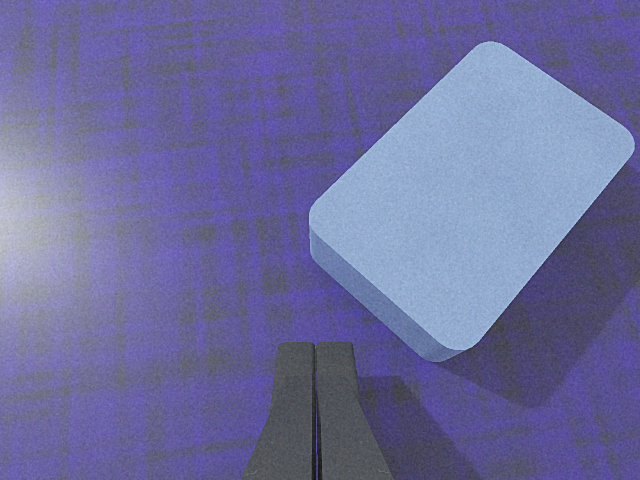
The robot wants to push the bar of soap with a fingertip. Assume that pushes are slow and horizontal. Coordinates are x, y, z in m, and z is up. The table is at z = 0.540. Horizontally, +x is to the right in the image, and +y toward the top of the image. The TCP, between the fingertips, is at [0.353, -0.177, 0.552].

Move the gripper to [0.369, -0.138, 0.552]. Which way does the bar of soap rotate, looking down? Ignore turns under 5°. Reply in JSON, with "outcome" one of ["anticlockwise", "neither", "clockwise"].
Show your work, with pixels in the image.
The push goes from [315, 358] to [368, 222].
In the image, it goes mostly up.
The center of mass is at [464, 197].
The push's line passes left of the center of mass.
Pushing up, left of the center of mass, turns it clockwise.
Answer: {"outcome": "clockwise"}

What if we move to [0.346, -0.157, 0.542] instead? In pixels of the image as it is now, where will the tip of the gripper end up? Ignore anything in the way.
[289, 292]
